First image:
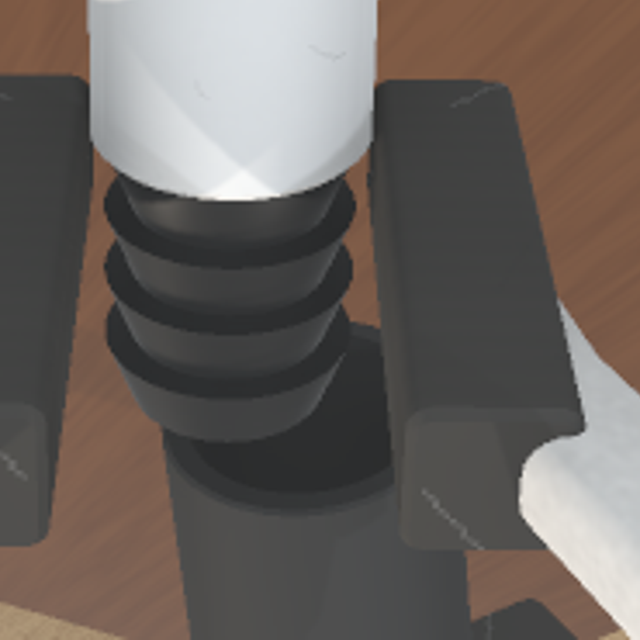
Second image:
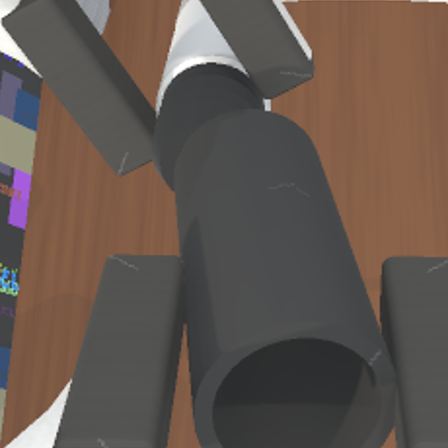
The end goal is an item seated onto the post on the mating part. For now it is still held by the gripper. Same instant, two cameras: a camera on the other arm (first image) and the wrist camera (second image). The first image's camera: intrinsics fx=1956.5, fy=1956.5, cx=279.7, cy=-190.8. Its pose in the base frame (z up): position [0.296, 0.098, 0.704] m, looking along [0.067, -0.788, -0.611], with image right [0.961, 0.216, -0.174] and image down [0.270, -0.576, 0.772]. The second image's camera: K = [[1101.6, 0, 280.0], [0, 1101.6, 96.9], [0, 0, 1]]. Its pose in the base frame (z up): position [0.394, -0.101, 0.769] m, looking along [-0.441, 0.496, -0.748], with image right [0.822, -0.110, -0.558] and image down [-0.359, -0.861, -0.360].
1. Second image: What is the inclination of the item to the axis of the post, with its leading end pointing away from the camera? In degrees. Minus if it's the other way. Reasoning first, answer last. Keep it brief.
If it were straight, the item would be seen about 28° from end-on
It's seen about 28° from end-on
Its back end leans 28 - 28 = 0°
So: 0

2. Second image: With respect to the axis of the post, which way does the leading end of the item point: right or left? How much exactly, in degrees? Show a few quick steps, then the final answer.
Leading end at x=247, y=175
30 mm back along its center line: x=273, y=295
If it were straight, that would be at x=239, y=297
The difference has a component of 34.1 px right
At about 8.73 px/mm, that's 34.1 / 8.73 = 3.9 mm
Its back end leans asin(3.9 / 30) = 7° that way, so its leading end points left
So: 7° left

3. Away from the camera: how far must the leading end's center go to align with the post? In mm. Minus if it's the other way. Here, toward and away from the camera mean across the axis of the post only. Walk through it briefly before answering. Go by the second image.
The second image: leading end at x=247, y=175, post at x=204, y=164
The first image: leading end at x=307, y=408, post at x=227, y=382
Let g be the gap along the axis, d the offset away from the second image's camera, and s the offset to the right in the second image
s ≈ 6.1 mm
In the second image it looks 0.6 mm out along the axis: 0.46 g + 0.89 d - 0.04 s = 0.6
In the first image it looks 1.6 mm out along the axis: 0.82 g - 0.46 d - 0.34 s = 1.6
Solving: g = 3.9 mm, d = -1.1 mm
So: 1.1

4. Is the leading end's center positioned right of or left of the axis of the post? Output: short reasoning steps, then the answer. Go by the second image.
Leading end at x=247, y=175, post at x=204, y=164
Gap along the axis ≈ 3.9 mm
Pushed straight on, it lands at x=248, y=162
Its miss has a component of 43.0 px right
Scale that way ≈ 7.02 px/mm
Offset = 43.0 / 7.02 = 6.1 mm
So: Right

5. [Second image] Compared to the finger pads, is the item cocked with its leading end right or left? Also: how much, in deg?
8° left

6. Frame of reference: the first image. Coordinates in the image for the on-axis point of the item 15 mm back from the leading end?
x=325, y=575

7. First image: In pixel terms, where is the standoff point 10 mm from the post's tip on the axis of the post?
x=225, y=506

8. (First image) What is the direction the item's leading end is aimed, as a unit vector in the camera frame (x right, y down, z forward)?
[-0.09, -0.92, -0.37]

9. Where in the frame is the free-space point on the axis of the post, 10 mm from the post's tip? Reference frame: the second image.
x=199, y=198

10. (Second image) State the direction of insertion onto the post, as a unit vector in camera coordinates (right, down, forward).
[0.01, -0.40, 0.92]

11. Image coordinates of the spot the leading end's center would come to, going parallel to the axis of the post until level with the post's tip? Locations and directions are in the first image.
x=308, y=360
